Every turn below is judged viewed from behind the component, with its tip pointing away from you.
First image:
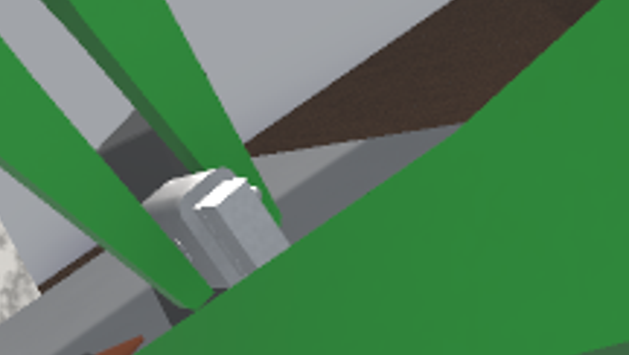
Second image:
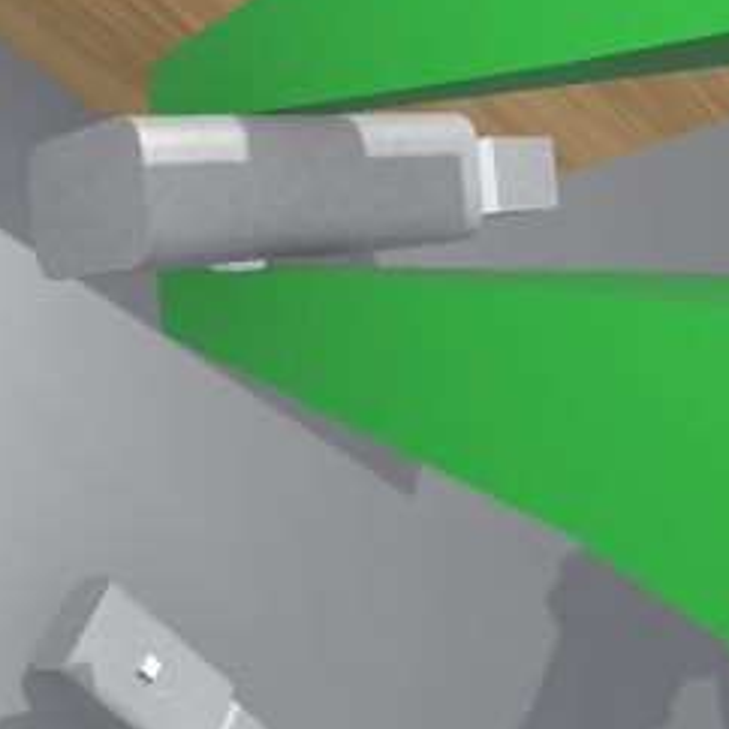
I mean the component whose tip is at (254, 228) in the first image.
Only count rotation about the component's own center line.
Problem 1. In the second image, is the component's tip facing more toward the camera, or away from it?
away

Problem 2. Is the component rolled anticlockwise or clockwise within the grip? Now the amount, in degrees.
anticlockwise, 5°
